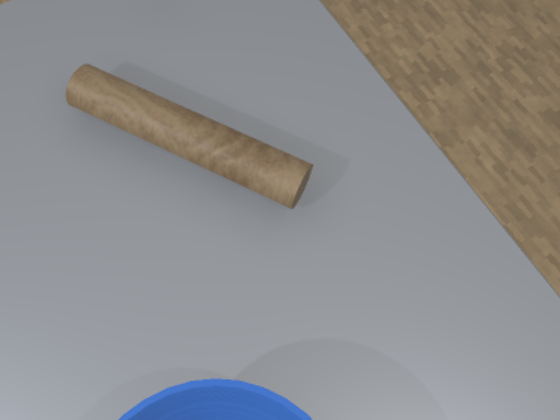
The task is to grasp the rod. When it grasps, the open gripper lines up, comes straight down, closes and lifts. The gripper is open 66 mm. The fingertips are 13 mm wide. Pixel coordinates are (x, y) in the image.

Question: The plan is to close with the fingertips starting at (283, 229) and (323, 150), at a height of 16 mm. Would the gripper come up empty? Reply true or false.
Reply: false
